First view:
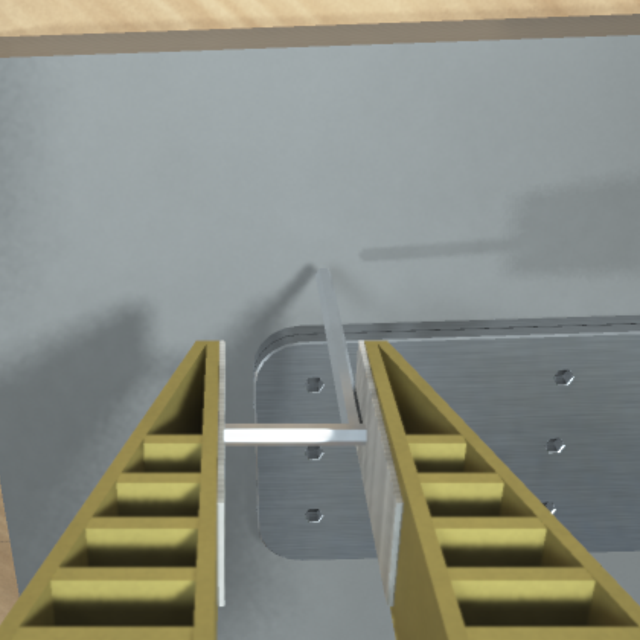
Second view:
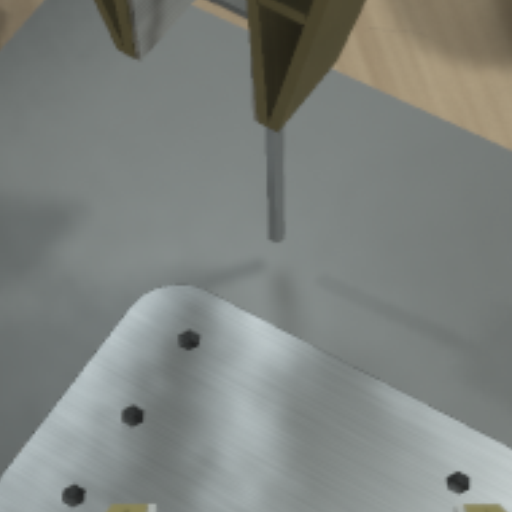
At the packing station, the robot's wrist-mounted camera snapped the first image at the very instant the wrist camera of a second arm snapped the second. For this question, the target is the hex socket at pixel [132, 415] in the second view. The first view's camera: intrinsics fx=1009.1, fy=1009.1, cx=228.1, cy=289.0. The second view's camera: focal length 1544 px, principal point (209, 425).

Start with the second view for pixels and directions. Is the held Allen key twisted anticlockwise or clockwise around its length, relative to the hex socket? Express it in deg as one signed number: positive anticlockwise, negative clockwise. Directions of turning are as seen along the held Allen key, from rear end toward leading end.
-2

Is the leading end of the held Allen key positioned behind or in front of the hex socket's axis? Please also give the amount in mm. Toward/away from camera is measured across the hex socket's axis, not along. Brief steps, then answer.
The second view: leading end at (276, 236), hex socket at (132, 415)
The first view: leading end at (323, 274), hex socket at (313, 452)
Let g be the gap along the axis, d the offset away from the second view's camera, and s the offset to the right in the second view
s ≈ 27.2 mm
In the second view it looks 25.6 mm out along the axis: 0.48 g + 0.87 d - 0.1 s = 25.6
In the first view it looks -33.8 mm out along the axis: 0.59 g - 0.69 d - 0.42 s = -33.8
Solving: g = 0.1 mm, d = 32.5 mm
=> behind, 32.5 mm

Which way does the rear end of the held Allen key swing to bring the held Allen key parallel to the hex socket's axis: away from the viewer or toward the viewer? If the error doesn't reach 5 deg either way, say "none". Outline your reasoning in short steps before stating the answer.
If it were straight, the held Allen key would be seen about 35° from end-on
It's seen about 35° from end-on
Its rear end leans 35 - 35 = 0°
=> none
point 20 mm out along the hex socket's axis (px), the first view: (321, 513)
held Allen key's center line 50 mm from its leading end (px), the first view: (351, 418)
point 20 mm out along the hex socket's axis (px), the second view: (120, 354)
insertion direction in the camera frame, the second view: [0.05, 0.46, 0.88]
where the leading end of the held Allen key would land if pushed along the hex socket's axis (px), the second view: (276, 236)
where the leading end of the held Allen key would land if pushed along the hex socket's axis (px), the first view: (323, 273)

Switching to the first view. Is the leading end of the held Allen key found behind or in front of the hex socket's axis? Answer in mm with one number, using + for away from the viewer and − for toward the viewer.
-41.7
